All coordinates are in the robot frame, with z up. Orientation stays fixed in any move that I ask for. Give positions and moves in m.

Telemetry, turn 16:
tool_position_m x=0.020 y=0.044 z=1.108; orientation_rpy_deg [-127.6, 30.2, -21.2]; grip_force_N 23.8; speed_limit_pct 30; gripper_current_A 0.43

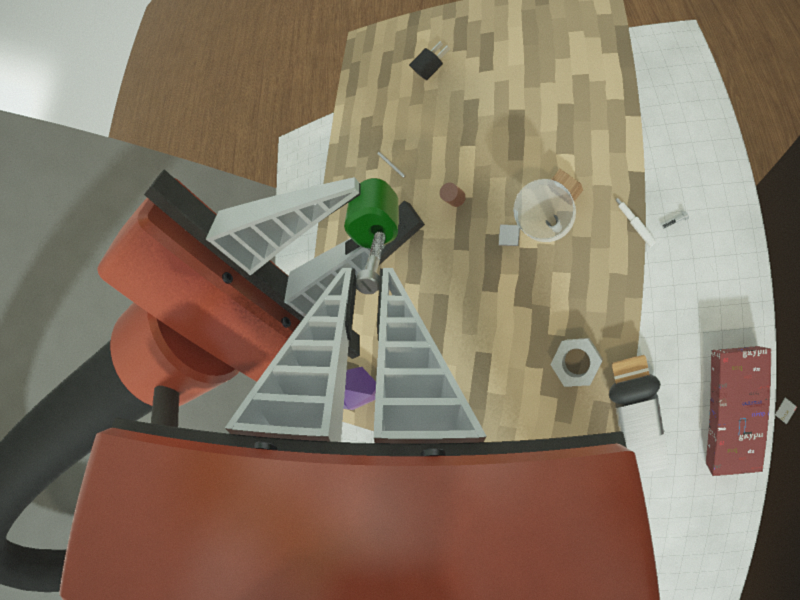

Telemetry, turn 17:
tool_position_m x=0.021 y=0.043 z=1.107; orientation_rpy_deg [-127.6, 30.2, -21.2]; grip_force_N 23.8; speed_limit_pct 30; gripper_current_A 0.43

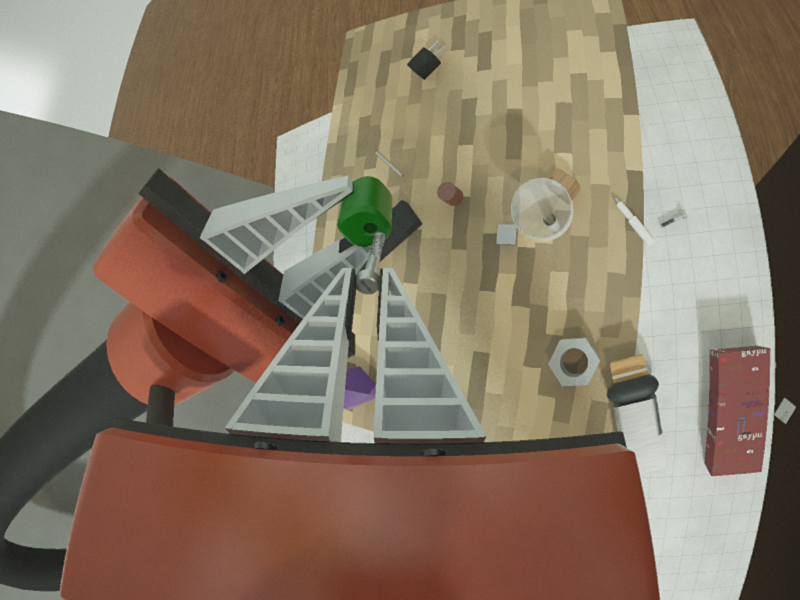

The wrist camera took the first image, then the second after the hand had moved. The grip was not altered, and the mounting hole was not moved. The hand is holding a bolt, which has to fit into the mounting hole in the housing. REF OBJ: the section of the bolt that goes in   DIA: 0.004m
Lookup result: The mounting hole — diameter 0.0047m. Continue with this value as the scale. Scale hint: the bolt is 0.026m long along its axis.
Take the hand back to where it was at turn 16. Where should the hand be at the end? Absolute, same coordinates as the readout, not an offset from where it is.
x=0.020 y=0.044 z=1.108
